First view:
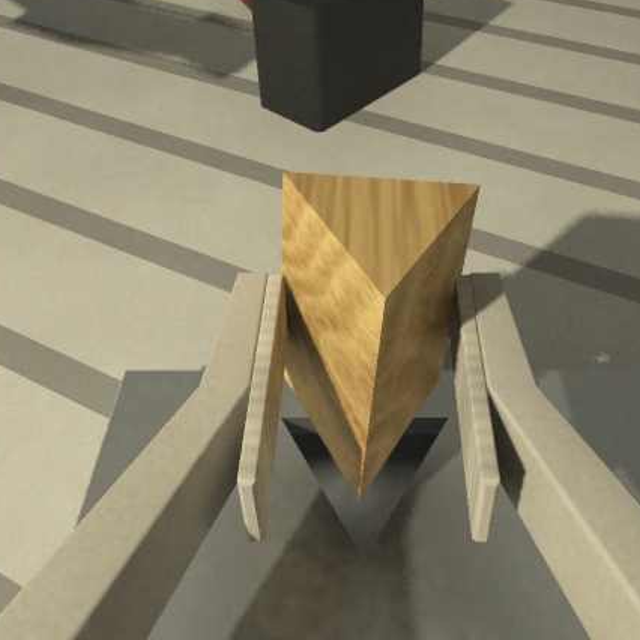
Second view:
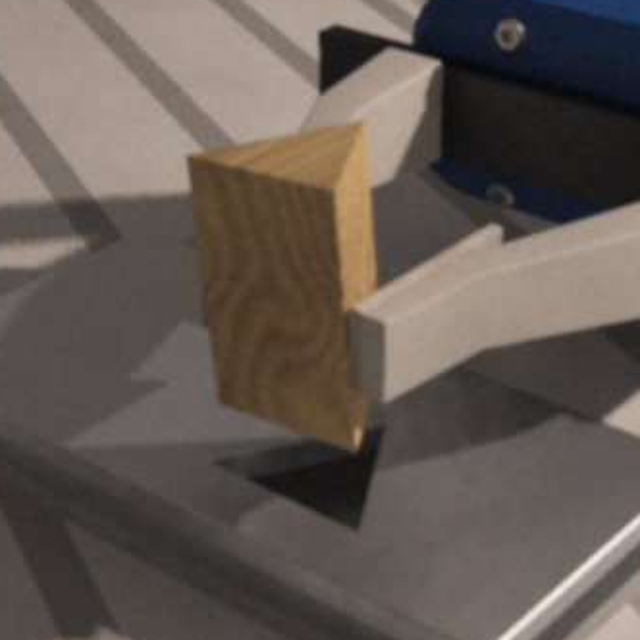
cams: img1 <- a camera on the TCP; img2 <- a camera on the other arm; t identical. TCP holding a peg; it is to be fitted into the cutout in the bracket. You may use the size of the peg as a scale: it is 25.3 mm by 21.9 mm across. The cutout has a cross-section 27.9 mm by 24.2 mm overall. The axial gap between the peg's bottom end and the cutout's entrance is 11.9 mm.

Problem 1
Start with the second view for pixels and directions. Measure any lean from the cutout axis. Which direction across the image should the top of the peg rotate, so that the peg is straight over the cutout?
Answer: Right

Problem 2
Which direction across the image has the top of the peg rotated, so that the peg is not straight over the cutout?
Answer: Left

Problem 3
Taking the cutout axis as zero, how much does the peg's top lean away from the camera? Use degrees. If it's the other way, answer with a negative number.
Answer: 2.6

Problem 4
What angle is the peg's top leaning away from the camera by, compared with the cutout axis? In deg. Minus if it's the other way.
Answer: 2.6

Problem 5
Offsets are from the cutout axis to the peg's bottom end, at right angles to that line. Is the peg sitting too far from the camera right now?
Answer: No

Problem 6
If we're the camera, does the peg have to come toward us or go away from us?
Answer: away from us

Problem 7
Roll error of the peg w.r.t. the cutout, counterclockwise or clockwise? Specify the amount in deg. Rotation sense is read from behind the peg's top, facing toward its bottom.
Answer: 0.0°
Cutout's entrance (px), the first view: (364, 460)
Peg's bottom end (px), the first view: (359, 411)
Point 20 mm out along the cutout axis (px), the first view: (363, 377)
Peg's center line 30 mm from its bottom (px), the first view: (377, 260)
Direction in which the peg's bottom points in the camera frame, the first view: [-0.08, 0.80, 0.60]
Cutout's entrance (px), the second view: (318, 471)
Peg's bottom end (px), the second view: (318, 405)
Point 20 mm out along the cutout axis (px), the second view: (316, 353)
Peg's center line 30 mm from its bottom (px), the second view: (300, 207)
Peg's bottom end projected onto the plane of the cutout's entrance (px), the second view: (319, 474)
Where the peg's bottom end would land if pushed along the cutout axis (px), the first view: (360, 458)

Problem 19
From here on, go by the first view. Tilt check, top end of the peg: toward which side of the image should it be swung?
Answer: Left

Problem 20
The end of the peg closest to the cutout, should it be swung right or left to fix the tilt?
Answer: It should be swung right.
